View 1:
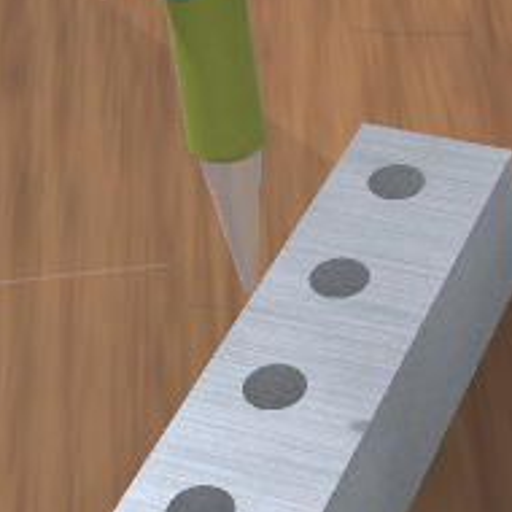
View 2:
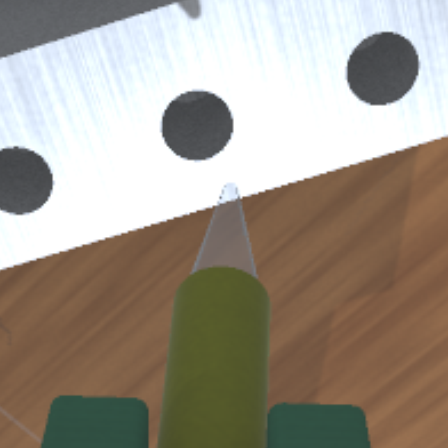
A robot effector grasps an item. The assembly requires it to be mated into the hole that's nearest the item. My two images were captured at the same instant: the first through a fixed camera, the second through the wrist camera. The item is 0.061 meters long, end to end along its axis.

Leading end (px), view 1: (250, 290)
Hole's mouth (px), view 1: (274, 386)
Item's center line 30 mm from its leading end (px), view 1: (215, 65)
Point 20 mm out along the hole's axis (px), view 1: (259, 268)
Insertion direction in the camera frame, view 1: [0.05, 0.81, 0.59]
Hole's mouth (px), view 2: (197, 126)
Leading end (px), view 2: (230, 188)
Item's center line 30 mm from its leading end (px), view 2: (217, 374)
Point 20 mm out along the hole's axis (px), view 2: (211, 198)
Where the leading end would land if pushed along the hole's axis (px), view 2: (216, 123)
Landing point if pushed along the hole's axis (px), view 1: (265, 397)
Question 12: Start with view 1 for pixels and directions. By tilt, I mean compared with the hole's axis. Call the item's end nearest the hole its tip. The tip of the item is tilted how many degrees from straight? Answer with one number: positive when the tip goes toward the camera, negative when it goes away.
+12°
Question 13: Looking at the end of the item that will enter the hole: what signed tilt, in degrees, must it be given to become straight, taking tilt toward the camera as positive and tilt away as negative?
-12°
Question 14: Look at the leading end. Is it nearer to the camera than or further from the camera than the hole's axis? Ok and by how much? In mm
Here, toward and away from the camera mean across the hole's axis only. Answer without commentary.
Nearer, 1.7 mm
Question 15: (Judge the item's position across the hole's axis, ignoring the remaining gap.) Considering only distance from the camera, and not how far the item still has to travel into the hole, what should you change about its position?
Move it farther from the camera
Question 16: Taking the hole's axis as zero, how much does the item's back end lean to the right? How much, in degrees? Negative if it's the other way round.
-1
